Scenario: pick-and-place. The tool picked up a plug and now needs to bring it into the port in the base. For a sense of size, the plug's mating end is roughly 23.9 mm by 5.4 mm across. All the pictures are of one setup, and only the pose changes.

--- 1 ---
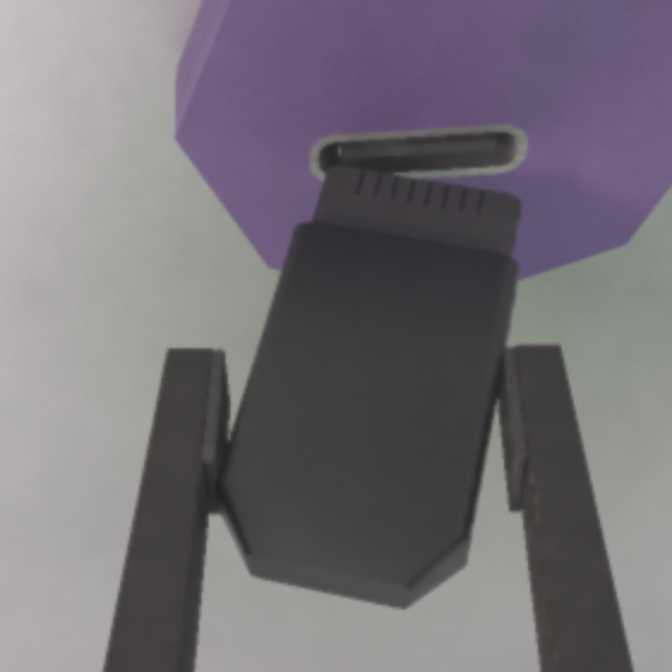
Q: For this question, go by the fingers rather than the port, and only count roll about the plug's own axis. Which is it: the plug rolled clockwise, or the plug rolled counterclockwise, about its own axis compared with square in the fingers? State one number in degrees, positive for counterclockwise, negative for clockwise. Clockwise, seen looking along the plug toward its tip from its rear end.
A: 0

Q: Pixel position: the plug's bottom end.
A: (423, 191)

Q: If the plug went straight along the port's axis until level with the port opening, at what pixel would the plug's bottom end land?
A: (419, 168)

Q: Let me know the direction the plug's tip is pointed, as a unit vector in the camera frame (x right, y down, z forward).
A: [0.23, -0.79, 0.57]

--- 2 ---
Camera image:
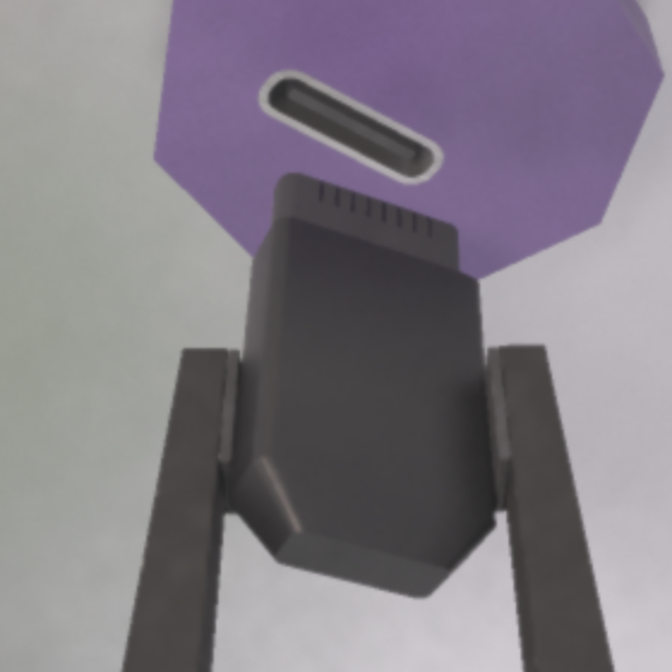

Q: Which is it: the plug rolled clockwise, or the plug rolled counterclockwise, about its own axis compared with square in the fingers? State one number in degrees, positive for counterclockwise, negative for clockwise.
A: -24

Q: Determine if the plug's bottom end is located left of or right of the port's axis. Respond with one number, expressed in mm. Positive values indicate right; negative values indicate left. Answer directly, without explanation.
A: 1.7

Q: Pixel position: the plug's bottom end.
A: (367, 211)

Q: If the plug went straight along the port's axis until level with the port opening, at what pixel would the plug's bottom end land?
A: (366, 142)

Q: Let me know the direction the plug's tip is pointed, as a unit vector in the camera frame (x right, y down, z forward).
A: [0.02, -0.69, 0.72]

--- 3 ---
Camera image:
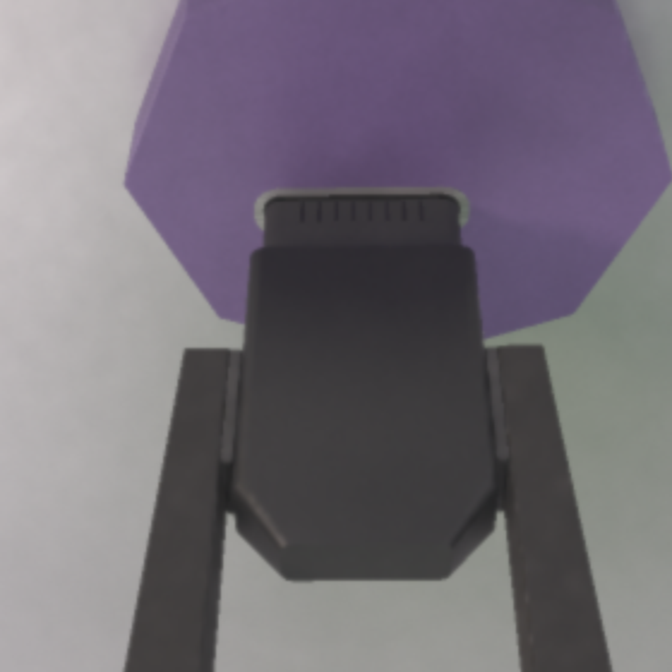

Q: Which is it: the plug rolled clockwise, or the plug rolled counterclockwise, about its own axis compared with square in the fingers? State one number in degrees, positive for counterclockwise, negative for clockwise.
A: 0

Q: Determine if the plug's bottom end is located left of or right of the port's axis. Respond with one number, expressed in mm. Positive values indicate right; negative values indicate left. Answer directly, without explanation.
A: 0.0

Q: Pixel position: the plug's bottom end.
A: (361, 215)

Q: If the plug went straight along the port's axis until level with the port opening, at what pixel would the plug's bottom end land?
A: (361, 212)

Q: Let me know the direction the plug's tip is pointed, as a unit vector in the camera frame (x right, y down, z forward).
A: [0.00, -0.68, 0.74]

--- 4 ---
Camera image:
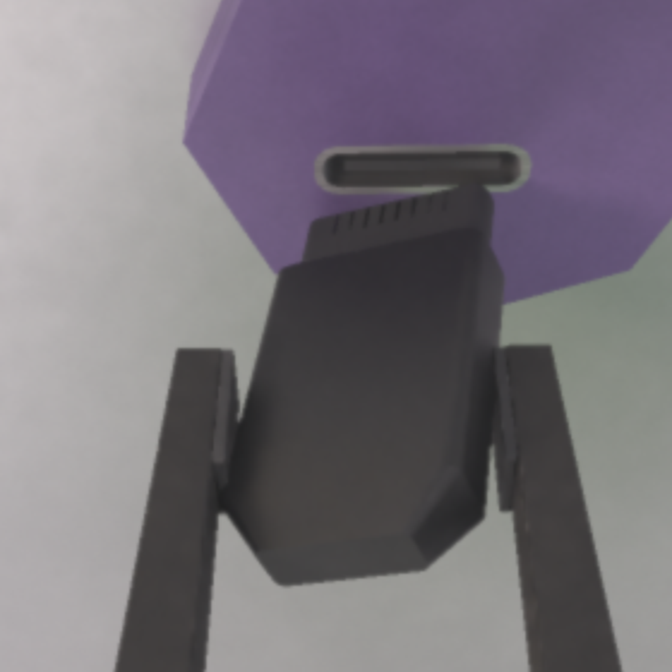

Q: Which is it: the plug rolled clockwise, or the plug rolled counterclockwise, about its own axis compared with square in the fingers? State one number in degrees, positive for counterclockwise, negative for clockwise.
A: 22

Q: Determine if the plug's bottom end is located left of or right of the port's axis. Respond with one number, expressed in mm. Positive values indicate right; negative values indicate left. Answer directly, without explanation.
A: -3.0

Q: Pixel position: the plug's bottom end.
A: (400, 215)

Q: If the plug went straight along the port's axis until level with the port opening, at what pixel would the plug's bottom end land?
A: (399, 195)

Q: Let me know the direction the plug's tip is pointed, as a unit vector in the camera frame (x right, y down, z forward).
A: [0.15, -0.67, 0.73]

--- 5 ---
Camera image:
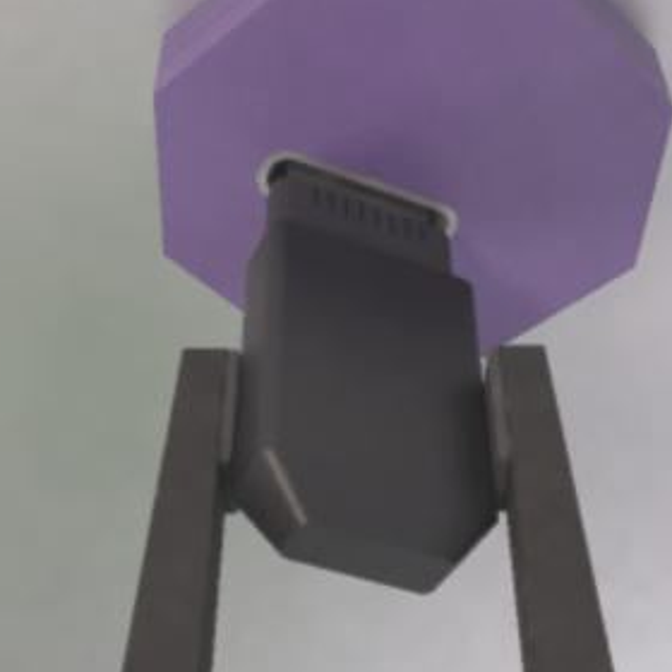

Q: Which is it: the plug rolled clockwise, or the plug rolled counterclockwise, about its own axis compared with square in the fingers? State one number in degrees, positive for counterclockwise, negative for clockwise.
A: -26

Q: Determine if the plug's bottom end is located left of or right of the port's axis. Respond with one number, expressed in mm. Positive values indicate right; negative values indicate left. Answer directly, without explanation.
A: 0.0

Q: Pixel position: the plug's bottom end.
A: (359, 217)

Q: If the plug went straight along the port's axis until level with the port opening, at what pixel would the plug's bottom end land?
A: (359, 202)

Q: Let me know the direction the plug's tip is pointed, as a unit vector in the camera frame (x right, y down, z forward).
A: [0.00, -0.66, 0.75]

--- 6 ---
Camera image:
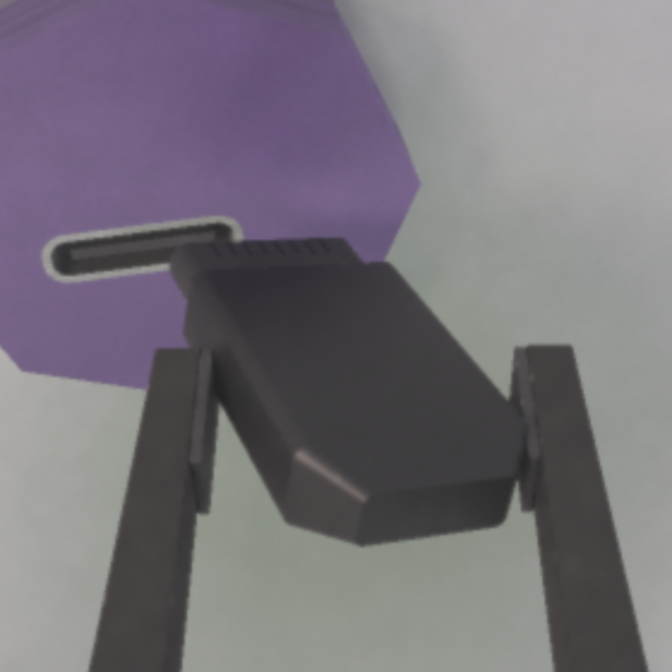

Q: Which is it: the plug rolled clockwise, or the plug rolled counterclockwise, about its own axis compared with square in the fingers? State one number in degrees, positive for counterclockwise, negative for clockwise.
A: -12

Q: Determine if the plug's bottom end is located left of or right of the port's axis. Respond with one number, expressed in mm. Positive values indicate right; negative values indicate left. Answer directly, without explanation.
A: 14.7

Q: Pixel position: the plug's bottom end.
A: (261, 257)

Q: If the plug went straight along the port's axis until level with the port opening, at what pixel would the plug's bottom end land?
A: (249, 201)

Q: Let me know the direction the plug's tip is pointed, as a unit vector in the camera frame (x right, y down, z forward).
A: [-0.38, -0.46, 0.80]

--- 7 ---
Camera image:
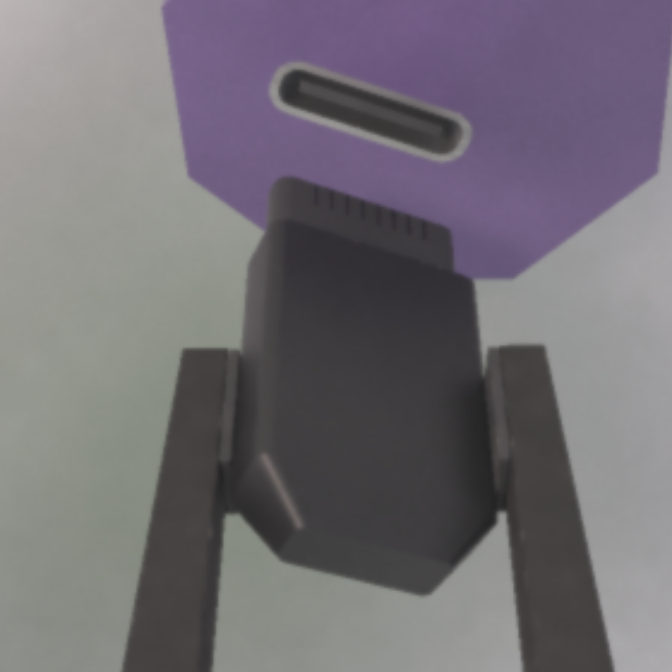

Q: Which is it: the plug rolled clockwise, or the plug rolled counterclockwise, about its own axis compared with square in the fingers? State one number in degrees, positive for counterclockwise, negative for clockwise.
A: -24

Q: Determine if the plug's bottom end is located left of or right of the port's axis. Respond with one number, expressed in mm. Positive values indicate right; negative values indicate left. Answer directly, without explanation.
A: -0.1

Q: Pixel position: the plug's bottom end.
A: (361, 215)

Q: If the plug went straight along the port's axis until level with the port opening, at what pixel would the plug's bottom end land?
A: (366, 157)

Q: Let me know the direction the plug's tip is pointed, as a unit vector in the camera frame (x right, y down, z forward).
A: [0.00, -0.68, 0.74]

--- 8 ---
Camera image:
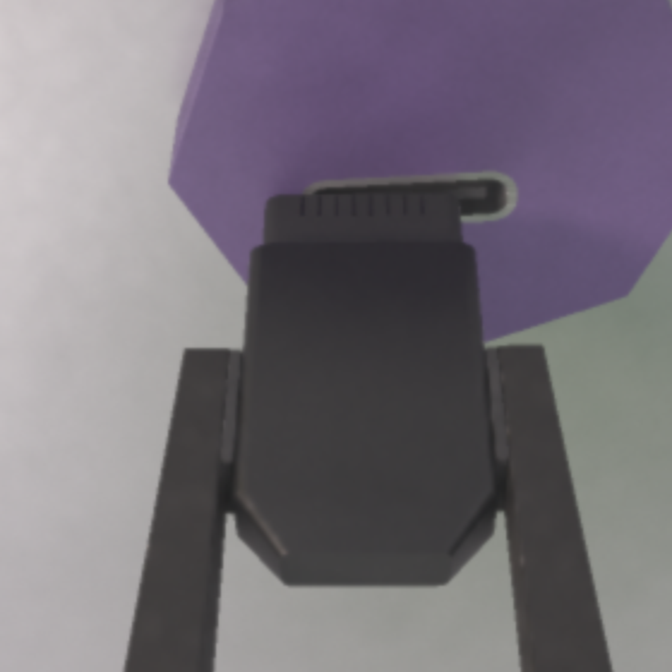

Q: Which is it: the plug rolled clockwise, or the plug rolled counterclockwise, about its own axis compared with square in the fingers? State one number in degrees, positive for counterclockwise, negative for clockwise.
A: 0

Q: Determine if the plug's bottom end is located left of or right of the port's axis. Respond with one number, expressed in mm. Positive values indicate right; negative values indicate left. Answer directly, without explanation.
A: -5.7

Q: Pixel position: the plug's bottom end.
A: (362, 208)

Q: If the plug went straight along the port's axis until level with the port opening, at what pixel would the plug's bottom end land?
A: (362, 206)

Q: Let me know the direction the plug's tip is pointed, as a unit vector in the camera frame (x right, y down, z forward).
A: [0.01, -0.71, 0.70]
